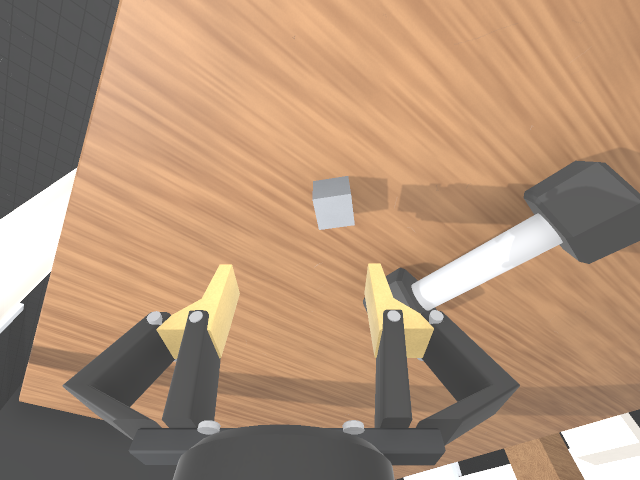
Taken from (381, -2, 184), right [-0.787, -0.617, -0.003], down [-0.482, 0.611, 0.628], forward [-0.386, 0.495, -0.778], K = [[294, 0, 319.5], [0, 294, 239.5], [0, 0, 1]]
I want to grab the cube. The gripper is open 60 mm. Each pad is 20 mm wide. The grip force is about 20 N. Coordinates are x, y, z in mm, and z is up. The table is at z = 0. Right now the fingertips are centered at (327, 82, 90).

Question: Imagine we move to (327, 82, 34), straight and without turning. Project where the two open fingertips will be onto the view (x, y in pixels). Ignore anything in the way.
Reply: (256, 213) and (355, 212)

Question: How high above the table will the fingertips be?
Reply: 34 mm

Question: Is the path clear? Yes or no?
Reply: Yes
